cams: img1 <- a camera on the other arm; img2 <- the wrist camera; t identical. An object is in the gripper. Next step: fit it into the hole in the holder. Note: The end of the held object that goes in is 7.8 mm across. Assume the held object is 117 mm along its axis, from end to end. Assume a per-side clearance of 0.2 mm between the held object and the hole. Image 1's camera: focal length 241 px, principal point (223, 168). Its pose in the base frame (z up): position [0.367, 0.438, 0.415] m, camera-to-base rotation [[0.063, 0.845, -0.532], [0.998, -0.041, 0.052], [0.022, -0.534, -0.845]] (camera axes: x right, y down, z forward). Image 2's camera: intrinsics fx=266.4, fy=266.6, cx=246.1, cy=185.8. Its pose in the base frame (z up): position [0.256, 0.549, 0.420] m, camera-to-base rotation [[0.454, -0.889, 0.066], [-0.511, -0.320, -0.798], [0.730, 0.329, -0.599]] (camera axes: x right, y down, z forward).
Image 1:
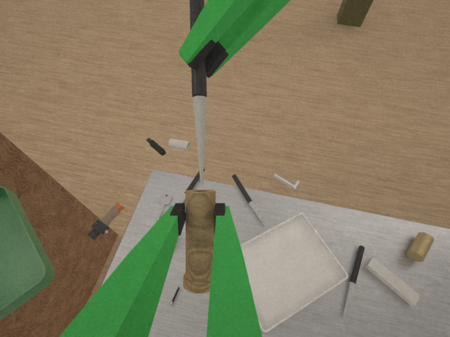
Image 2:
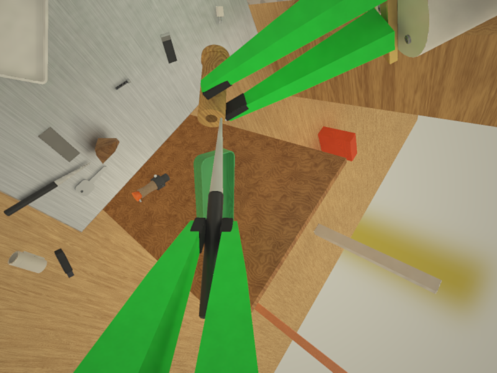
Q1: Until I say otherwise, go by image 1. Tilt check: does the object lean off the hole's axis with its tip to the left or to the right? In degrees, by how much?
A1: Right, 1°

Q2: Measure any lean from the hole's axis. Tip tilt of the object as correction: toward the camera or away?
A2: As correction, the tip should be tilted 2° away from the camera.

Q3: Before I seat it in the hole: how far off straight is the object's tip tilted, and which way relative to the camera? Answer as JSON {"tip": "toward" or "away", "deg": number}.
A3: {"tip": "toward", "deg": 2}

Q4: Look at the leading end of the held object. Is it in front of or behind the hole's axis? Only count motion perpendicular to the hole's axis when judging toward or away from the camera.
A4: In front

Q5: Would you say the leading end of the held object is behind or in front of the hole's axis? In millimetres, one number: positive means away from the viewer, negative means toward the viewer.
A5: -9.3
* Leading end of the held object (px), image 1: (201, 185)
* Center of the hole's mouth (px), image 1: (200, 190)
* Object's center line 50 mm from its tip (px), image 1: (199, 101)
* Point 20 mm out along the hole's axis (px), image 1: (200, 159)
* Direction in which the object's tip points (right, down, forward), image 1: [0.03, 1.00, -0.02]
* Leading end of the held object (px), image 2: (221, 118)
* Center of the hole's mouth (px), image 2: (211, 118)
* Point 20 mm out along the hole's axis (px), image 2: (209, 143)
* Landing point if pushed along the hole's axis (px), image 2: (221, 113)
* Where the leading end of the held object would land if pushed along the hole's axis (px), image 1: (201, 192)

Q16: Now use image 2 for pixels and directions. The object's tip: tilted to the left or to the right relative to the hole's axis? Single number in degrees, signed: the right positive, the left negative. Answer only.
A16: 1
